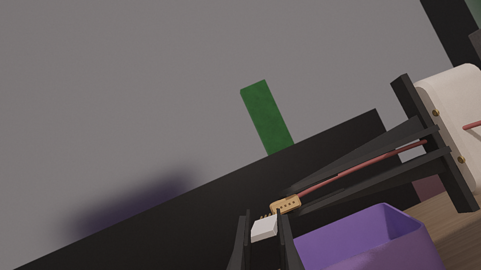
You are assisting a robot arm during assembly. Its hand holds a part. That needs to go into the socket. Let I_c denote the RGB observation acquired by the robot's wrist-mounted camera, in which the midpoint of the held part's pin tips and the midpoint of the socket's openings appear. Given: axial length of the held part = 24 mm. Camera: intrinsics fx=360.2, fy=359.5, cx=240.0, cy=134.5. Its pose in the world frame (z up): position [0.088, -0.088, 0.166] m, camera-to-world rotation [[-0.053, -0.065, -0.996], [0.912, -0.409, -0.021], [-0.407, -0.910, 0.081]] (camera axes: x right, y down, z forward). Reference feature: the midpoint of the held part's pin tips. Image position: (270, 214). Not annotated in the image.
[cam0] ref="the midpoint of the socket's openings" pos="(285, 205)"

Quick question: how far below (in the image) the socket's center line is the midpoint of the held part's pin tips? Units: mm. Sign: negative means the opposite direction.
4.1
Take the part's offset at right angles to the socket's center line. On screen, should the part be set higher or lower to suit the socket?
higher
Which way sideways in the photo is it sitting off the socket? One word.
left
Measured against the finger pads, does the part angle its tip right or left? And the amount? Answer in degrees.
11.2° right
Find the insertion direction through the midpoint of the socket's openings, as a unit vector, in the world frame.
[-0.99, 0.02, -0.11]
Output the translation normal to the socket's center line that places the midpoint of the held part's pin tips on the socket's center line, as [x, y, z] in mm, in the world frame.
[0.2, 9.4, 0.4]
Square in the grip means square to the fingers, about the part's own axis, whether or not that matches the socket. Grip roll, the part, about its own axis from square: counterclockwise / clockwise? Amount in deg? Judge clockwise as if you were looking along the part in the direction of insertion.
23.0° counterclockwise
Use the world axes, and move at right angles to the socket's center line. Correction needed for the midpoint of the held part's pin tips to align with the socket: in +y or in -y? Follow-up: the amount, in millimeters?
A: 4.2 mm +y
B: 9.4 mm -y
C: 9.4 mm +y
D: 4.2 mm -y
C
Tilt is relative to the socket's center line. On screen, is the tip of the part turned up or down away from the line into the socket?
up
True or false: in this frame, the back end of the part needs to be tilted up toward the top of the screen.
True
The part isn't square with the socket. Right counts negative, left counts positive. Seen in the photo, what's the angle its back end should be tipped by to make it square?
-7.7°
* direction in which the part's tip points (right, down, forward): [0.24, -0.25, 0.94]
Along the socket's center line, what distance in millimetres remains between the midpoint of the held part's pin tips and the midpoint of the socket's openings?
Can't tell exactly when looking along the axis: roughly 0 to 13 mm. A look from the side would settle it.
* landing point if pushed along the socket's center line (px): (270, 213)
